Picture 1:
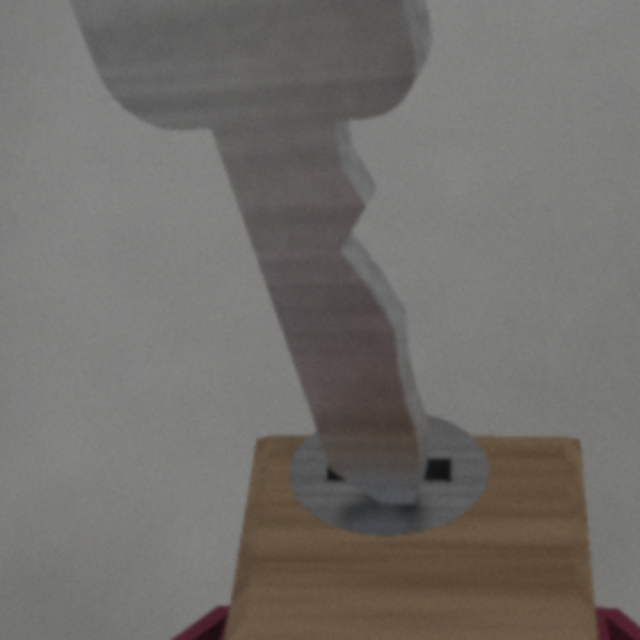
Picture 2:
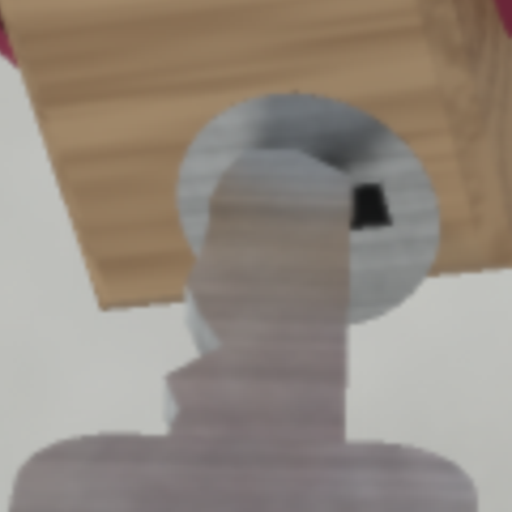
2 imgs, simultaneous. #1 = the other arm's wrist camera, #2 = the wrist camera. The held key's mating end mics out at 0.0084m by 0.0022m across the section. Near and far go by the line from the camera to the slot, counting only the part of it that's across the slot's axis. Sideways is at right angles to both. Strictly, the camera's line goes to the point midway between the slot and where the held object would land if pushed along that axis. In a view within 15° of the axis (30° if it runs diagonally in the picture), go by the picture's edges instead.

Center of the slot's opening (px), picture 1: (389, 470)
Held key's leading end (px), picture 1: (402, 493)
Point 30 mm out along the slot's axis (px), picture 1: (376, 81)
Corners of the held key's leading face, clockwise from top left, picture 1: (390, 482), (423, 483), (414, 504), (380, 503)
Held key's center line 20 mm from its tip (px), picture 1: (326, 255)
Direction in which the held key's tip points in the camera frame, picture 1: [0.21, 0.73, 0.65]
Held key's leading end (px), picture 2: (272, 167)
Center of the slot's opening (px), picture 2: (307, 212)
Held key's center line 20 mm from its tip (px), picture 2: (257, 355)
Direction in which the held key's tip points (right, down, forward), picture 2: [0.03, -0.52, 0.86]
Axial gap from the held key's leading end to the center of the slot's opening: 0.5 mm
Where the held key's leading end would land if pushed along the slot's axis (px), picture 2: (274, 163)
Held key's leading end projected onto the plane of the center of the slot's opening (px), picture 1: (402, 498)
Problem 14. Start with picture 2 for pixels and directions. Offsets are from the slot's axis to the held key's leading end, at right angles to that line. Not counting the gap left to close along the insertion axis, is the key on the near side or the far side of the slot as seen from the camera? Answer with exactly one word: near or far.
near
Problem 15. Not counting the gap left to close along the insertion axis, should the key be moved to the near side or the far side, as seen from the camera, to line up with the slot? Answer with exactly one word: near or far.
far
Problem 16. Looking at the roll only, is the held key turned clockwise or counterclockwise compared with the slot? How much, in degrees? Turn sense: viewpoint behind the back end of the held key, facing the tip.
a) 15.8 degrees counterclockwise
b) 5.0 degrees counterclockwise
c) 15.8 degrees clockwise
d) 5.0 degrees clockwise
c
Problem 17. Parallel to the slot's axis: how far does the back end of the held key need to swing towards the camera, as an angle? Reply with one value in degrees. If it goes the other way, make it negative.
-8.2
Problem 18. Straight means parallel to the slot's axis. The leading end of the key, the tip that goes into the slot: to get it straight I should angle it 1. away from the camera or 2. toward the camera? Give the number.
2
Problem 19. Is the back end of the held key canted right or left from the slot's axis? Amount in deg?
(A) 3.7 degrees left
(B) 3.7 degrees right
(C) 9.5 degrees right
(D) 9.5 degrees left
C
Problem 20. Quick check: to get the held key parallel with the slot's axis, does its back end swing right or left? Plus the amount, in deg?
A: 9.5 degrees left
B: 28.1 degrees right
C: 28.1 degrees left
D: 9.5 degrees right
A
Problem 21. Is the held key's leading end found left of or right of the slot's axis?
Left
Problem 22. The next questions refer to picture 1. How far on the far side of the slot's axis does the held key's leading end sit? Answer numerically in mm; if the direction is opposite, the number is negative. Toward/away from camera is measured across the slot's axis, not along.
-3.2
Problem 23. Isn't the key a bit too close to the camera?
Yes
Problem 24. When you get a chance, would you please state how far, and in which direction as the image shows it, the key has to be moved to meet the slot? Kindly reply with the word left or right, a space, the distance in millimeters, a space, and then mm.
left 0.9 mm
